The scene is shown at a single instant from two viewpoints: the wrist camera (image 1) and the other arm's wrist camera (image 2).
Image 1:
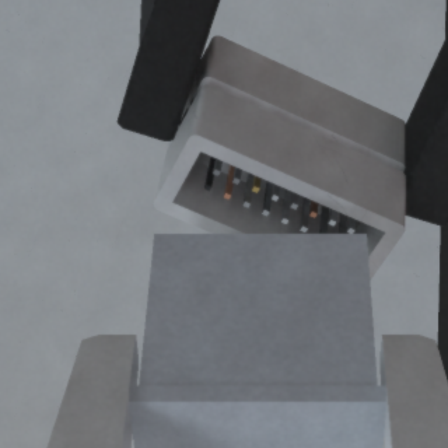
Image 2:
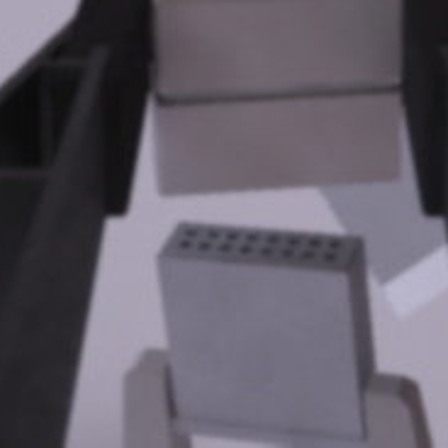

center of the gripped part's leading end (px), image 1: [260, 256]
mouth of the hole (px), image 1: [279, 217]
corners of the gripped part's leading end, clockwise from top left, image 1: [154, 231], [366, 231], [363, 281], [158, 281]
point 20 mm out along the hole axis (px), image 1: [264, 333]
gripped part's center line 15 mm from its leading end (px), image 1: [259, 358]
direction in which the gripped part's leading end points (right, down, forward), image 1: [0.00, -0.67, 0.74]
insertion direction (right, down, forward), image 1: [0.08, -0.61, 0.79]
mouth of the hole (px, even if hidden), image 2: [274, 165]
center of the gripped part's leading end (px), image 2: [259, 244]
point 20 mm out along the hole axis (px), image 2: [274, 323]
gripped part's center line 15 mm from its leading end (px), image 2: [272, 356]
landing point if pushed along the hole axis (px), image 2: [259, 170]
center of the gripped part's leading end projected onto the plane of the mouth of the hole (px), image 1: [267, 206]
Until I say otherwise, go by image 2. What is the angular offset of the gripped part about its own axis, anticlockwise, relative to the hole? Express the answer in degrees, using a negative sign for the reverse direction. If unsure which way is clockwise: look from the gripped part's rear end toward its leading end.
26
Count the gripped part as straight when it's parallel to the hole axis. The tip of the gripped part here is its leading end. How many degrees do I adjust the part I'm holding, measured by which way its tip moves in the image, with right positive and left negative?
5°
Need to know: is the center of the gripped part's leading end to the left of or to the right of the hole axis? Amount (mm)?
1.7 mm left
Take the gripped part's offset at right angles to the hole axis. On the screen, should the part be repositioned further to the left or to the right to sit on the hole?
It should be repositioned further to the right.
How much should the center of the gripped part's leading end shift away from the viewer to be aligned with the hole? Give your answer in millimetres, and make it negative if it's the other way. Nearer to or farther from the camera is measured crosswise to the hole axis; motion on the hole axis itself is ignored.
1.1
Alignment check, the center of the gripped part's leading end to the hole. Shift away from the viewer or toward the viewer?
away
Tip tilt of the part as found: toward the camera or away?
As found, the tip is tilted 3° toward the camera.
